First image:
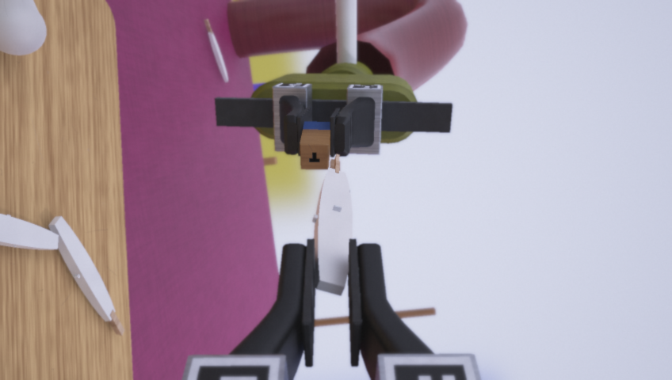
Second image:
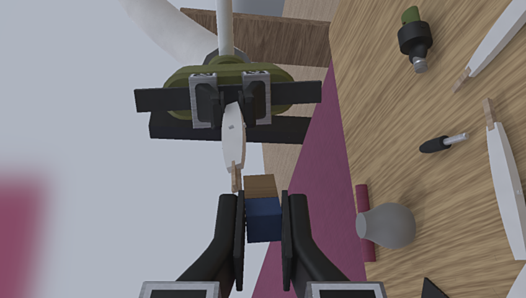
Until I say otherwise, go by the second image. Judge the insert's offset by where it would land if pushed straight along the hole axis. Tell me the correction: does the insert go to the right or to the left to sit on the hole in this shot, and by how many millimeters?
To the right, 8.6 millimeters
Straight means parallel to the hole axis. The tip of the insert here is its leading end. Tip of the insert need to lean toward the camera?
Yes
